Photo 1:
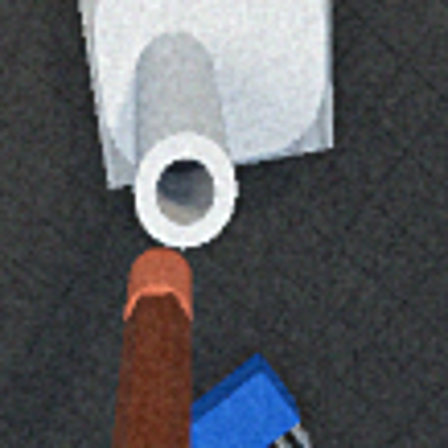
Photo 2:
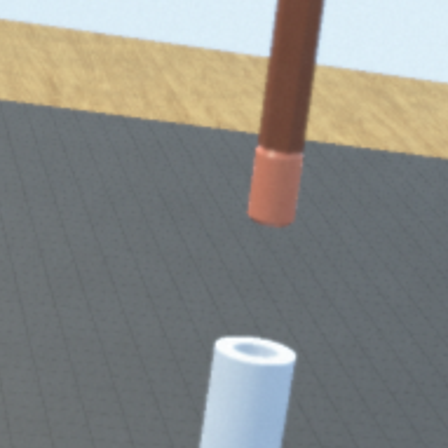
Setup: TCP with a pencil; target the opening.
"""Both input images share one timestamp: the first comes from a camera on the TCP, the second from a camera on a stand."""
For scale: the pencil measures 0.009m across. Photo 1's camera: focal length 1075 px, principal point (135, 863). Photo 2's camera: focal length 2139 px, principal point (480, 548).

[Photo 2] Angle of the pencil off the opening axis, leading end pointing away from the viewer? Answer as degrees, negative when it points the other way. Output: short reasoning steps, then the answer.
If it were straight, the pencil would be seen about 76° from end-on
It's seen about 74° from end-on
Its tail end leans 76 - 74 = 2° toward the viewer, so its leading end points away from the viewer
Final answer: 2
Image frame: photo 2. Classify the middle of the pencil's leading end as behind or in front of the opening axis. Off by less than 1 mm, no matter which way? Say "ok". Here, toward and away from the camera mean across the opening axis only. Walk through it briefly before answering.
Photo 2: leading end at (270, 221), opening at (255, 350)
Photo 1: leading end at (160, 279), opening at (185, 192)
Let g be the gap along the axis, d the offset away from photo 2's camera, and s the offset to the right in photo 2
s ≈ -1.0 mm
In photo 2 it looks 25.0 mm out along the axis: 0.96 g + 0.29 d = 25.0
In photo 1 it looks -4.6 mm across the axis (right is positive): 0.82 d + 0.58 s = -4.6
Solving: g = 27.5 mm, d = -4.9 mm
Final answer: In front
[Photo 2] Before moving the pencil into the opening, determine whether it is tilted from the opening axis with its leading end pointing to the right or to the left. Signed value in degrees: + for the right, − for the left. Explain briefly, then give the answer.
Leading end at (270, 221)
30 mm back along its center line: (291, 67)
If it were straight, that would be at (294, 66)
The difference has a component of 2.5 px to the left
At about 5.36 px/mm, that's 2.5 / 5.36 = 0.5 mm
Its tail end leans asin(0.5 / 30) = 1° that way, so its leading end points to the right
Final answer: 1
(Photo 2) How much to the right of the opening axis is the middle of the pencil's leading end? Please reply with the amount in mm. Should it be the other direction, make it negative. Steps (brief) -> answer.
Leading end at (270, 221), opening at (255, 350)
Gap along the axis ≈ 27.7 mm
Pushed straight in, it lands at (249, 356)
Its miss has a component of 4.9 px to the left
Scale that way ≈ 5.06 px/mm
Offset = 4.9 / 5.06 = 1.0 mm
Final answer: -1.0
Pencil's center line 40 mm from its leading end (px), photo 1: (152, 416)
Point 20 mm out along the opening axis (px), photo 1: (189, 239)
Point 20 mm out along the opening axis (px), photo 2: (270, 254)
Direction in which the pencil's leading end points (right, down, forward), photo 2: [-0.17, 0.90, 0.40]
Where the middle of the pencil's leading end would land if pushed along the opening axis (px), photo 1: (157, 211)
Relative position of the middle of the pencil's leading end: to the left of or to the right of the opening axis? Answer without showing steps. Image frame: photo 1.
Left
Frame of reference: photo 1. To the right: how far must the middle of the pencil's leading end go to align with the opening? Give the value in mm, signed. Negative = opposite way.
4.5
